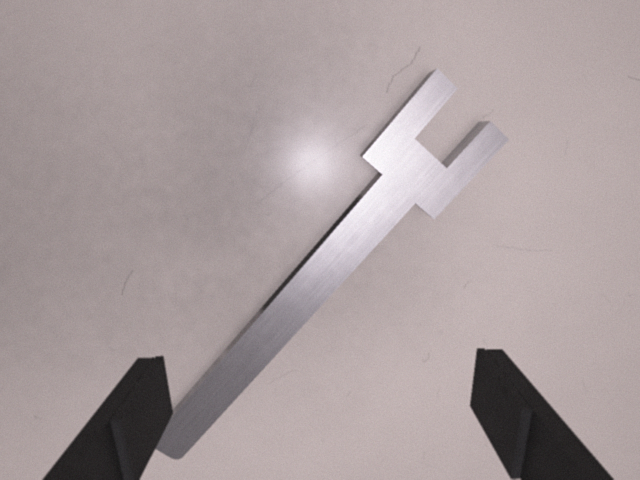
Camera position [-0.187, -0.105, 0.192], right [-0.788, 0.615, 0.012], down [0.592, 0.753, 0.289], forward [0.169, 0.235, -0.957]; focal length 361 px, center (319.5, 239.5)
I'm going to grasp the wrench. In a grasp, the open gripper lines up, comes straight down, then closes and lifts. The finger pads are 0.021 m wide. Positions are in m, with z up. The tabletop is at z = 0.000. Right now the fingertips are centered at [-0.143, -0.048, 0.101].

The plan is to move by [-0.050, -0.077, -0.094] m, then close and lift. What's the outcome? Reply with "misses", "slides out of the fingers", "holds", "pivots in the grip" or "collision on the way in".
collision on the way in

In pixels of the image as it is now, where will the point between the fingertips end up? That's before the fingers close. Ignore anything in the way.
[302, 88]

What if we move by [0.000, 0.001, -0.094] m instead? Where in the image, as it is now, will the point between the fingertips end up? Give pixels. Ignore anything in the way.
[319, 269]

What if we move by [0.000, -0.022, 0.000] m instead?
[273, 329]
